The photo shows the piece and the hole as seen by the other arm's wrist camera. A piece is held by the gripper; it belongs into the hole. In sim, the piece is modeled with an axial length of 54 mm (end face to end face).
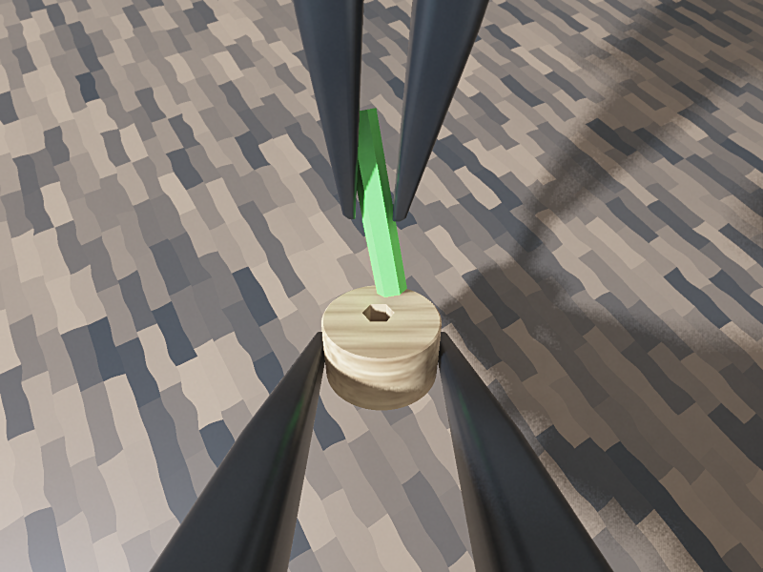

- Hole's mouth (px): (378, 312)
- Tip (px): (392, 290)
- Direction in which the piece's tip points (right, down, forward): [0.18, 0.91, 0.37]
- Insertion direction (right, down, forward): [0.00, 0.83, 0.56]
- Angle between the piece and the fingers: 22°
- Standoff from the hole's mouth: 2.4 mm
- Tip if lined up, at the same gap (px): (378, 306)
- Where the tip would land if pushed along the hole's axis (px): (392, 296)
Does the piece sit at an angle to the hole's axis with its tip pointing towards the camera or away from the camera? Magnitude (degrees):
12° towards
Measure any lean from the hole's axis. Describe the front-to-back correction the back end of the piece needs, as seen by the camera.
Leaning toward the camera
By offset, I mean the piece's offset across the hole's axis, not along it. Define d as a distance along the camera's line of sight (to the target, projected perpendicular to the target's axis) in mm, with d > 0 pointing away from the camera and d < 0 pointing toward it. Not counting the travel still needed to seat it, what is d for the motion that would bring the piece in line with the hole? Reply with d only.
-8.4
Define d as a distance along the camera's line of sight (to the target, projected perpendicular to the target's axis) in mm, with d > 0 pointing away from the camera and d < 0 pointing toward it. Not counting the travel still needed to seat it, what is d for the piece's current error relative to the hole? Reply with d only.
8.4
